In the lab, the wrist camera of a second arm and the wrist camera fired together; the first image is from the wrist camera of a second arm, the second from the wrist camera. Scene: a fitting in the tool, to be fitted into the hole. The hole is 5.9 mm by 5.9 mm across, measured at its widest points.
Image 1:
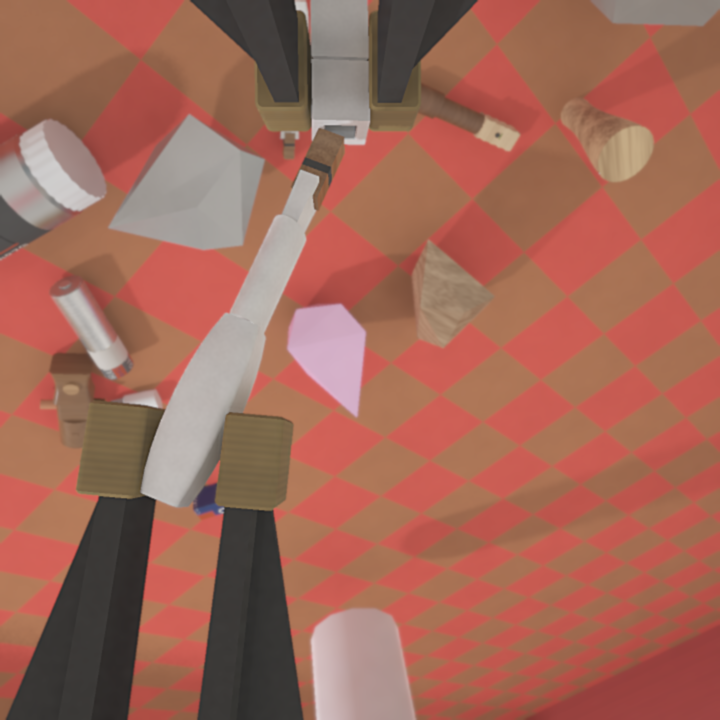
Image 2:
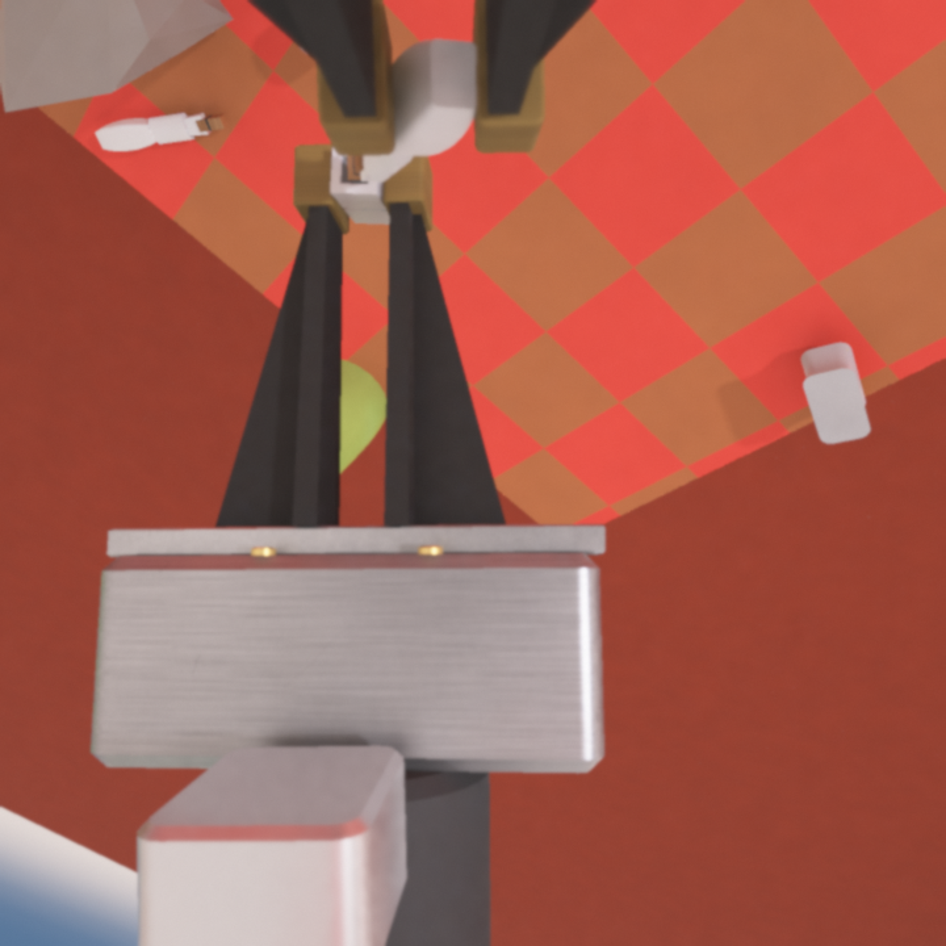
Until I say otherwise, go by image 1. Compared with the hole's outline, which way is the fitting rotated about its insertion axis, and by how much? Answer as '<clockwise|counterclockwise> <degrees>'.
counterclockwise 6

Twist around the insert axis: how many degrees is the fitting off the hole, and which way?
6°, counterclockwise

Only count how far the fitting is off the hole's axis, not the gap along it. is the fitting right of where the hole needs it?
no

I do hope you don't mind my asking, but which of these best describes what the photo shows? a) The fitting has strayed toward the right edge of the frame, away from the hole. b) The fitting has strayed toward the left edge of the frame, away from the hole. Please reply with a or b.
b

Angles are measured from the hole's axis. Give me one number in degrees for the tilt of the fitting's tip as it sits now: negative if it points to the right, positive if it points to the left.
-23°

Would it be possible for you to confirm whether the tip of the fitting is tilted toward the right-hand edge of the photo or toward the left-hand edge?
It is tilted toward the right-hand edge.

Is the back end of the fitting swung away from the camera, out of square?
No

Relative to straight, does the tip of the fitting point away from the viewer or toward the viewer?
away

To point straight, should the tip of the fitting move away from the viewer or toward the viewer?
toward
